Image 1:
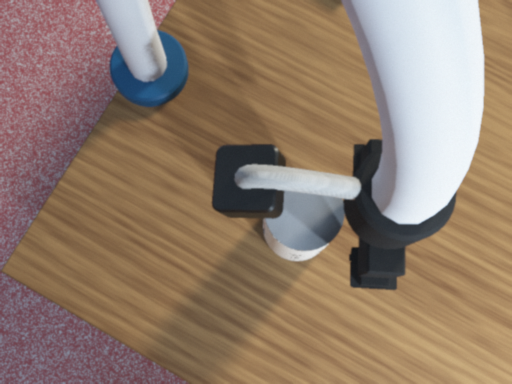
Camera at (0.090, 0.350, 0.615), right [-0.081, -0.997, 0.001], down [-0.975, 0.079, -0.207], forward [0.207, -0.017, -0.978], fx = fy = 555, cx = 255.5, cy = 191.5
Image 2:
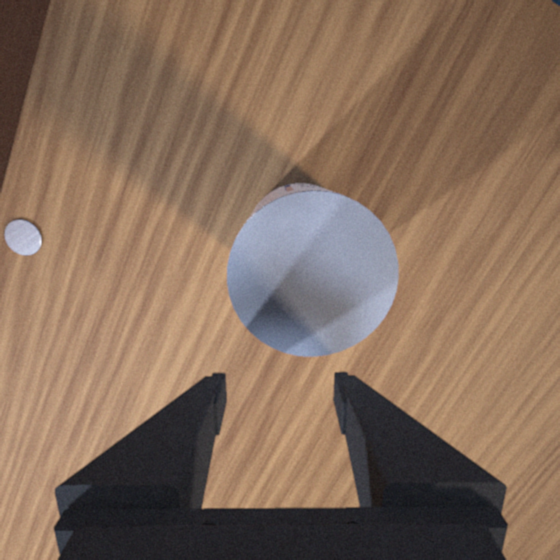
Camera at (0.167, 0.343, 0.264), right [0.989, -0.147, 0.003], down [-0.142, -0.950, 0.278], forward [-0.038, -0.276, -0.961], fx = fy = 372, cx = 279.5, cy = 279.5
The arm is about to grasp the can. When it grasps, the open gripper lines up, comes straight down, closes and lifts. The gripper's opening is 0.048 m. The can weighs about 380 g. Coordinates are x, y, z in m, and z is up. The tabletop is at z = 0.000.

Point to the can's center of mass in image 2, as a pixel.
(304, 252)
